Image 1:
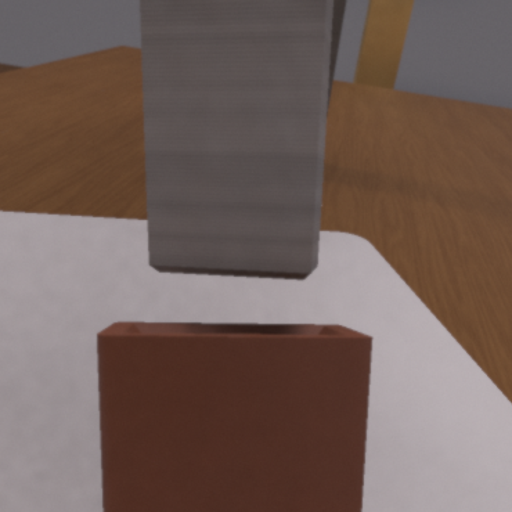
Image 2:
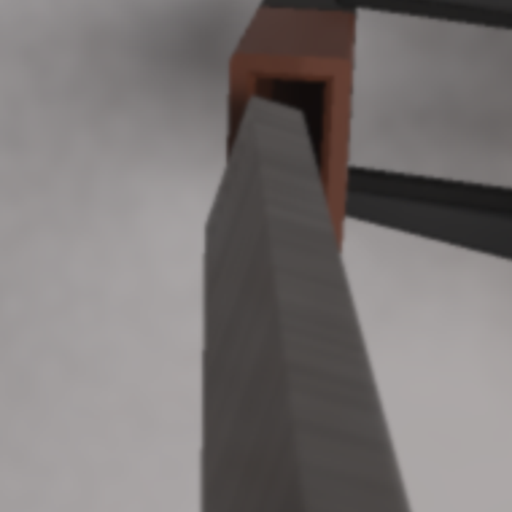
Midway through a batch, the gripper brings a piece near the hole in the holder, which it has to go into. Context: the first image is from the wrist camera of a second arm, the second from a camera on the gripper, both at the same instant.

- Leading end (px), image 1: (234, 273)
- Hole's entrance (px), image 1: (233, 329)
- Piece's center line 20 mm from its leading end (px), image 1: (237, 51)
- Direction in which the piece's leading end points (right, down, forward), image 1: [-0.02, 0.94, 0.34]
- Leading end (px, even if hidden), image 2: (252, 167)
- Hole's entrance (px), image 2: (286, 157)
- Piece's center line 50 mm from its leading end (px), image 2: (276, 387)
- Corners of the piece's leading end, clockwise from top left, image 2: (255, 102), (292, 113), (249, 231), (213, 220)
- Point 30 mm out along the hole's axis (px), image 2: (263, 254)
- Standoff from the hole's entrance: 5.4 mm
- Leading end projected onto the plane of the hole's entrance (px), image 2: (257, 153)
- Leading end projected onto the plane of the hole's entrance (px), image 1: (234, 326)

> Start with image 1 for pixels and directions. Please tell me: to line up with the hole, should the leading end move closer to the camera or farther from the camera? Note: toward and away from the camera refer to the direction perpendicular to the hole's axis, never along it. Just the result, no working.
Closer

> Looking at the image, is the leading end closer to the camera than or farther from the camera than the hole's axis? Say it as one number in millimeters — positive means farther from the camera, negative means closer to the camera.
3.5

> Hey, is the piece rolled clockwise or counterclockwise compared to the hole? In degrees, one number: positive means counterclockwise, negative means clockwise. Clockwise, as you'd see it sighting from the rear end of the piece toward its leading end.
-17

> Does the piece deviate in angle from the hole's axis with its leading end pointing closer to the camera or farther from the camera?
Farther
